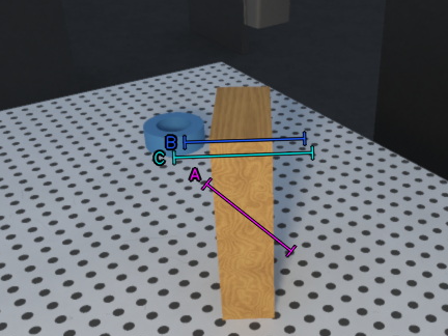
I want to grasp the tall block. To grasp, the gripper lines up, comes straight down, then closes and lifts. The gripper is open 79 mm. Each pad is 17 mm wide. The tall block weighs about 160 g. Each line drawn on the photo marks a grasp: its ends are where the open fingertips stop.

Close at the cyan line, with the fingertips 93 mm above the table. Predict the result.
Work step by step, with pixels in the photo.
Open fingertips: [174, 157] and [312, 152]
Way in: clear.
The fingers overlap it by 28 mm from their tips.
Width at the pads: 31 mm
Once gripped, the pads press on it head-on.
Weight: about 160 g
Center of mass: [246, 203], 1 mm horizontally from the middle of where it's gripped
The pads can hold that.
Answer: It's held firmly, and lifts cleanly.
